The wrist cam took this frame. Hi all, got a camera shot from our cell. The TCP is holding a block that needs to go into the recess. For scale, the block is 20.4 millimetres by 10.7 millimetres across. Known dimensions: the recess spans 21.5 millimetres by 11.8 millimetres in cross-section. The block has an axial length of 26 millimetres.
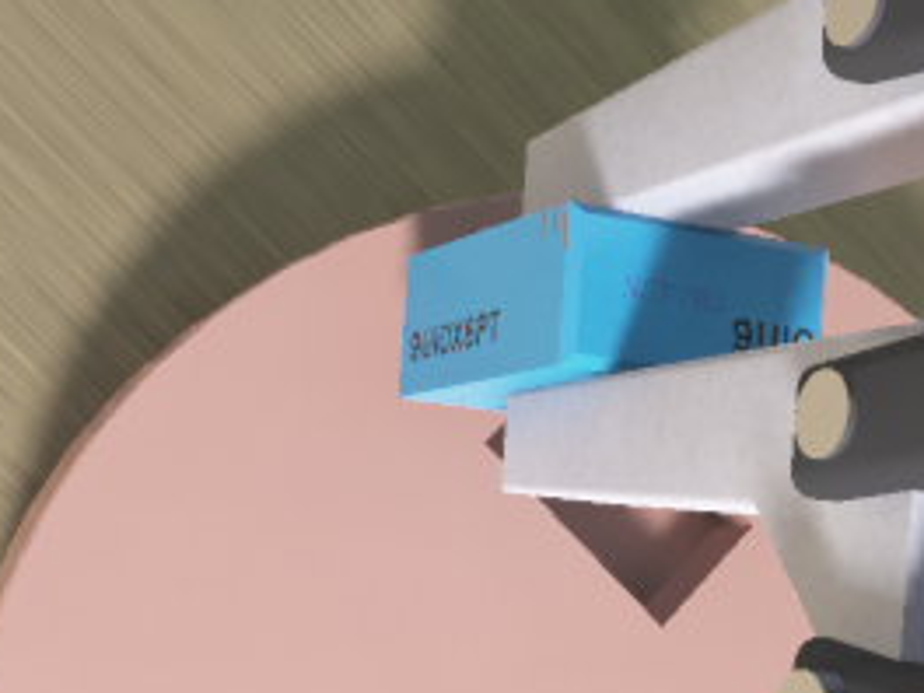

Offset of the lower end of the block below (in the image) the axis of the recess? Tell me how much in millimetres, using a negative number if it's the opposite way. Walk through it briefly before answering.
Leading end at [516, 345], recess at [621, 485]
Gap along the axis ≈ 5.3 mm
Pushed straight in, it lands at [494, 353]
Its miss has a component of 154.8 px toward the top of the picture
Scale that way ≈ 12.34 px/mm
Offset = 154.8 / 12.34 = 12.5 mm
Final answer: -12.5

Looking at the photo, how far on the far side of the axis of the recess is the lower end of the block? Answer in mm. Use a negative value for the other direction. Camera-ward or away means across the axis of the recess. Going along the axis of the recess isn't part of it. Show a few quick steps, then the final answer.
Leading end at [516, 345], recess at [621, 485]
Gap along the axis ≈ 5.3 mm
Pushed straight in, it lands at [494, 353]
Its miss has a component of 98.3 px nearer to the camera
Scale that way ≈ 11.58 px/mm
Offset = 98.3 / 11.58 = 8.5 mm
Final answer: -8.5

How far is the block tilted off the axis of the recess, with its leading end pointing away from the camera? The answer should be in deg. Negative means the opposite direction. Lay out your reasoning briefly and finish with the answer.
If it were straight, the block would be seen about 21° from end-on
It's seen about 29° from end-on
Its rear end leans 29 - 21 = 8° further from the camera, so its leading end points nearer to the camera
Final answer: -8

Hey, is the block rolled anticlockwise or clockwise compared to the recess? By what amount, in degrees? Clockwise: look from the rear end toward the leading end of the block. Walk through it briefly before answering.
Across its leading end, its midline runs from [512, 404] to [520, 288]
Matched to the recess, that would run from [480, 386] to [552, 306]
So it's rolled about 39° anticlockwise
Final answer: Anticlockwise, 39°

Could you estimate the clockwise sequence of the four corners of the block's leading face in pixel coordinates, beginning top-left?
[412, 270], [623, 304], [616, 417], [403, 389]

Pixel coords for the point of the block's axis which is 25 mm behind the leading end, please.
[698, 304]

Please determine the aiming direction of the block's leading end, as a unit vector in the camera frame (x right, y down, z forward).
[-0.40, 0.02, 0.92]

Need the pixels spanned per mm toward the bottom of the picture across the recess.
12.2

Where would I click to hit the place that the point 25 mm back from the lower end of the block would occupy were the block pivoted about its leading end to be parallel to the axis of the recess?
[644, 303]

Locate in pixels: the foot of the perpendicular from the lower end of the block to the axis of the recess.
[647, 482]
